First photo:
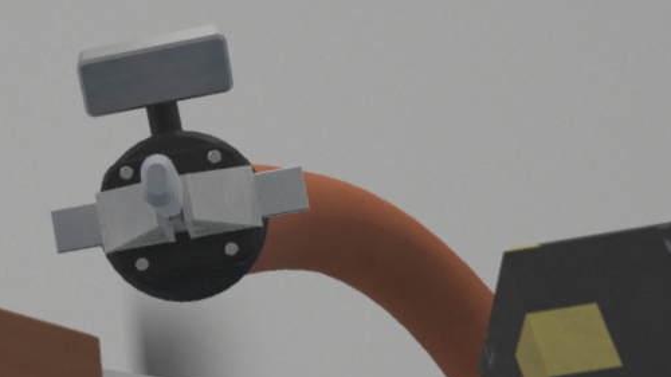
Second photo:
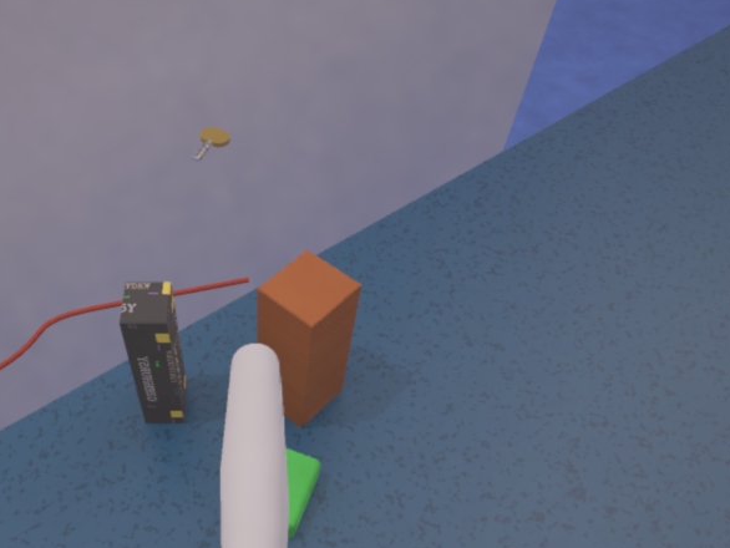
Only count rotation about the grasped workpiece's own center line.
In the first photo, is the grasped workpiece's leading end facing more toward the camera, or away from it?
Toward
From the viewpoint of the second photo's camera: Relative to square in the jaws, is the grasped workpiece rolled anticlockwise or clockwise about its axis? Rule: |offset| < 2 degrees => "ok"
Anticlockwise
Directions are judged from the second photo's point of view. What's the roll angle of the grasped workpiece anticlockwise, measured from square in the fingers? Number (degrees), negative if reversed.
7
